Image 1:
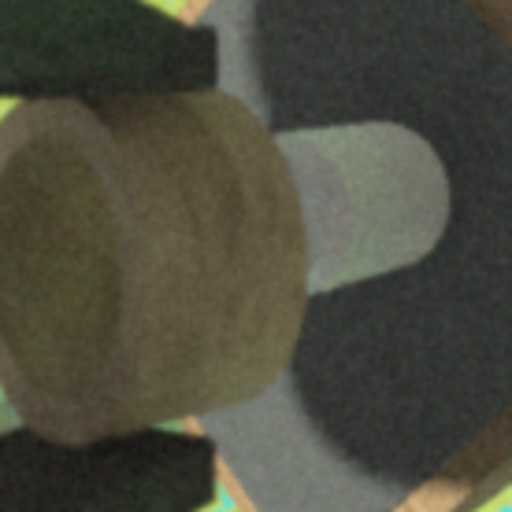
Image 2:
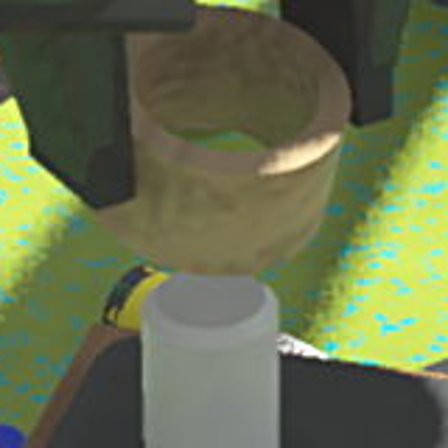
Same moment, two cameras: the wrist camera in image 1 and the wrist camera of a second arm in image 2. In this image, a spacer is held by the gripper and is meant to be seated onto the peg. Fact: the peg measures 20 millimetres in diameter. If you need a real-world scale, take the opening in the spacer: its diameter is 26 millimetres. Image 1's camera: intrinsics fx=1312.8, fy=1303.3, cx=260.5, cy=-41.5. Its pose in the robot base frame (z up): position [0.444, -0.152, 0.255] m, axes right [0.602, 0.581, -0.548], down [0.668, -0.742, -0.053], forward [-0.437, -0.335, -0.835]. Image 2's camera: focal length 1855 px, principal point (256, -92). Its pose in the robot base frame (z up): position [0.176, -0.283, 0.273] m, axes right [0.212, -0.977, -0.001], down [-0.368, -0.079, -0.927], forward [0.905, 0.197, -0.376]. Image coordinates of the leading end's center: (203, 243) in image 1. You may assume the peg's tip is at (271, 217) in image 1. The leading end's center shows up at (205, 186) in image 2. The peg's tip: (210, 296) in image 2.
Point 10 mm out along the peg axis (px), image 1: (224, 227)
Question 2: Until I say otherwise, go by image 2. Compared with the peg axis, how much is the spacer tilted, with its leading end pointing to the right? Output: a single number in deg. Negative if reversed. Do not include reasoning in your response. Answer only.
-8.9
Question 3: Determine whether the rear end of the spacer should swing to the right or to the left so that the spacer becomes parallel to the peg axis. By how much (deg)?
Left, 8.9°
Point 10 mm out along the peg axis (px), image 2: (209, 237)
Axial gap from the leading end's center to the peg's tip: 17 mm
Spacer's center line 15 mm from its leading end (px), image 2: (221, 108)
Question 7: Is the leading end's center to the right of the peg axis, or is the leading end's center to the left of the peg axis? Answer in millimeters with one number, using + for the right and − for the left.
-1
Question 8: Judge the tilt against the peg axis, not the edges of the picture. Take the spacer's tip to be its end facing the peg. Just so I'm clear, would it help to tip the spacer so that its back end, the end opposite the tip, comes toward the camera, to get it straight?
No
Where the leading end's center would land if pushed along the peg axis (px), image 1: (286, 224)
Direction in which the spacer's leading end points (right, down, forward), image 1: [0.76, 0.03, 0.64]
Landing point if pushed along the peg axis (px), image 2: (206, 288)
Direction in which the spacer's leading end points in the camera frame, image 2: [-0.16, 0.80, 0.58]
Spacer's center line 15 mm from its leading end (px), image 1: (86, 259)
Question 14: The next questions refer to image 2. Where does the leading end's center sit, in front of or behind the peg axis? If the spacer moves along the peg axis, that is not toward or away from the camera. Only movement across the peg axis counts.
Behind
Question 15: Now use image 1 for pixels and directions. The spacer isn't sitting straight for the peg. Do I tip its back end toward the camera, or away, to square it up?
Toward
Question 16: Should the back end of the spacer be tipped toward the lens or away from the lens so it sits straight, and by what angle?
Toward the lens, 16.3°
